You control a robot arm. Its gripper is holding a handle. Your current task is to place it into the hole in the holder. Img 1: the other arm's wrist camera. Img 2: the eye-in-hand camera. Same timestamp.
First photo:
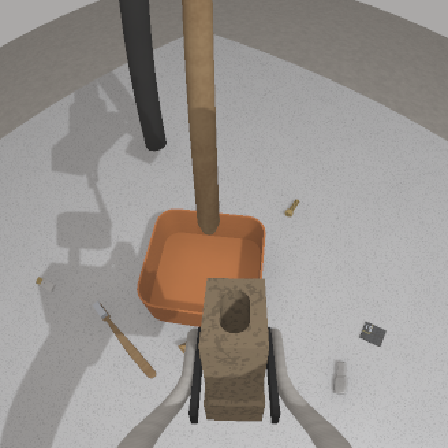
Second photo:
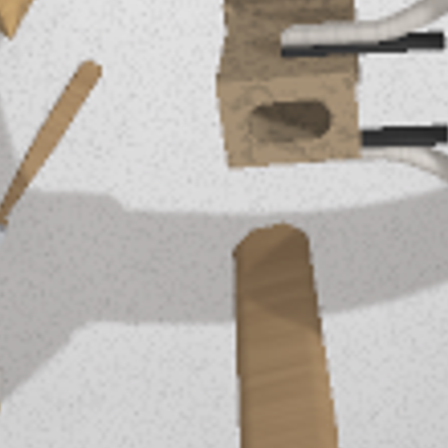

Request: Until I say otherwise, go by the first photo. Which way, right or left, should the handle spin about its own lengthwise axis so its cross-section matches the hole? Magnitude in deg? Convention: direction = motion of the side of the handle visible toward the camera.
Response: left, 8°
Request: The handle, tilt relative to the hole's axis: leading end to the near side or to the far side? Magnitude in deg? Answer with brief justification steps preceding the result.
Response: If it were straight, the handle would be seen about 54° from end-on
It's seen about 49° from end-on
Its tail end leans 54 - 49 = 5° to the near side, so its leading end points to the far side
Answer: far side, 5°
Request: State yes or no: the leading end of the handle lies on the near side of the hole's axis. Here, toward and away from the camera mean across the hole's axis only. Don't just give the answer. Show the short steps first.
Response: The first photo: leading end at (208, 224), hole at (234, 310)
The second photo: leading end at (269, 233), hole at (289, 121)
Let g be the gap along the axis, d the offset away from the first photo's camera, and s the offset to the right in the first photo
s ≈ -6.0 mm
In the first photo it looks 20.3 mm out along the axis: 0.63 g + 0.78 d + 0.04 s = 20.3
In the second photo it looks -2.6 mm across the axis (right is positive): -0.98 d - 0.21 s = -2.6
Solving: g = 27.7 mm, d = 3.9 mm
Answer: no
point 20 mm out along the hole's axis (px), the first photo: (234, 259)
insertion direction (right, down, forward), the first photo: [0.00, 0.87, 0.50]
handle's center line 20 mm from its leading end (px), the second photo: (276, 306)
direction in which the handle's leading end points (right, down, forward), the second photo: [-0.09, -0.54, 0.84]
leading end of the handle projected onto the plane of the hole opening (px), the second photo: (274, 152)
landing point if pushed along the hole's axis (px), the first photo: (213, 300)
